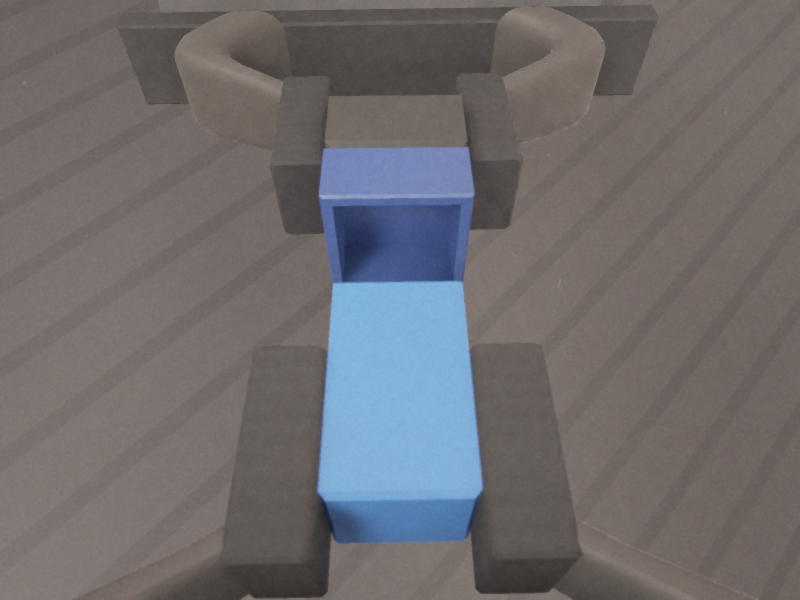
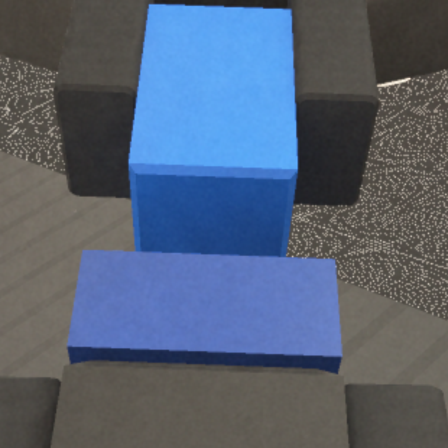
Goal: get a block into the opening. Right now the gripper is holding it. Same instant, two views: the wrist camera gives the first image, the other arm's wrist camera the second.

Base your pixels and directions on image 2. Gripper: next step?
It's lined up and straight, so push it straight in.
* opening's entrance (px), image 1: (397, 248)
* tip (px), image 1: (398, 315)
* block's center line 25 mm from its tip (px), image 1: (400, 483)
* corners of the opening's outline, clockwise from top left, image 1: (332, 205), (461, 204), (452, 285), (342, 286)
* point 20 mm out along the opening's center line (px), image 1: (398, 355)
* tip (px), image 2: (211, 229)
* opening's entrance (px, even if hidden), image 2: (207, 326)
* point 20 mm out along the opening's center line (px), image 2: (213, 186)
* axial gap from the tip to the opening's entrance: 13 mm
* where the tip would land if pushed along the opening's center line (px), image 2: (207, 326)
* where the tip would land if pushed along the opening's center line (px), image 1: (397, 248)
